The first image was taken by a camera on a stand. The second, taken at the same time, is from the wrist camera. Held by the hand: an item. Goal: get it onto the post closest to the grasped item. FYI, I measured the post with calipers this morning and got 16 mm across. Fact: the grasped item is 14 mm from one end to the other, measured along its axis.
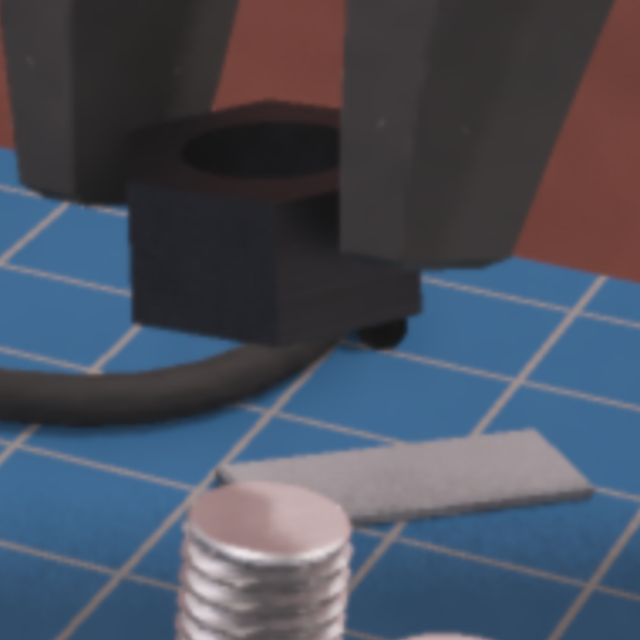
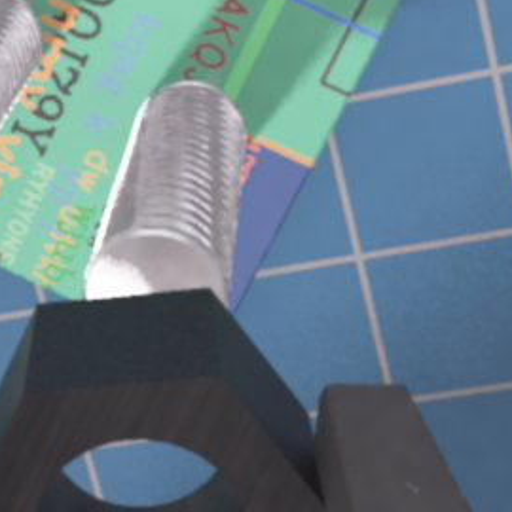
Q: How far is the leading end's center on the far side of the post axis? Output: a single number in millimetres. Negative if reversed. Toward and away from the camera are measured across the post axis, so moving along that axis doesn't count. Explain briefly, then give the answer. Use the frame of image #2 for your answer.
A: Image #2: leading end at (139, 425), post at (155, 297)
Image #1: leading end at (274, 291), post at (269, 517)
Let g be the gap along the axis, d the offset away from image #2's camera, and s the offset to the right in image #2
s ≈ 1.0 mm
In image #2 it looks 10.8 mm out along the axis: 0.5 g + 0.87 d - 0.01 s = 10.8
In image #1 it looks 20.5 mm out along the axis: 0.89 g + 0.33 d + 0.32 s = 20.5
Solving: g = 23.0 mm, d = -0.8 mm
=> -0.8
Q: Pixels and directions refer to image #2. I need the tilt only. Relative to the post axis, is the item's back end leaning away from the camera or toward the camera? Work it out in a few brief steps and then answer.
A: If it were straight, the item would be seen about 35° from end-on
It's seen about 34° from end-on
Its back end leans 35 - 34 = 1° toward the camera, so its leading end points away from the camera
=> toward
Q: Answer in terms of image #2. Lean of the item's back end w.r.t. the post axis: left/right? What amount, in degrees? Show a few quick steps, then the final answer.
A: Leading end at (139, 425)
10 mm back along its center line: (139, 502)
If it were straight, that would be at (123, 502)
The difference has a component of 15.1 px right
At about 12.61 px/mm, that's 15.1 / 12.61 = 1.2 mm
Its back end leans asin(1.2 / 10) = 7° that way, so its leading end points left
=> right, 7°
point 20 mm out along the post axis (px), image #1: (286, 323)
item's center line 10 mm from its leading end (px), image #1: (272, 187)
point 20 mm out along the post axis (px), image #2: (130, 409)
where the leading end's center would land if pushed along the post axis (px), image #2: (166, 293)
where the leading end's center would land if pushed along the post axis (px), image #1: (255, 515)
